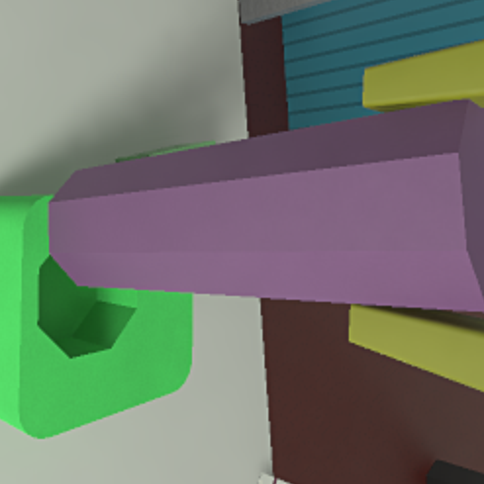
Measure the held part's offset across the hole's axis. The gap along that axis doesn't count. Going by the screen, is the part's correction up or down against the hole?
The correction is down on the screen.
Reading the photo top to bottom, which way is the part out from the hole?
Toward the top
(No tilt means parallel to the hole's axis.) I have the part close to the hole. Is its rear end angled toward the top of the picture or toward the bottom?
Top
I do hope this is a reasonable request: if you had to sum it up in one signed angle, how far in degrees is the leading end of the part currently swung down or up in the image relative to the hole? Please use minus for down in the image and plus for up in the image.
-3.7°
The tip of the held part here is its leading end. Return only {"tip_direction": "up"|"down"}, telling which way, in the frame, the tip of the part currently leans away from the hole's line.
{"tip_direction": "down"}
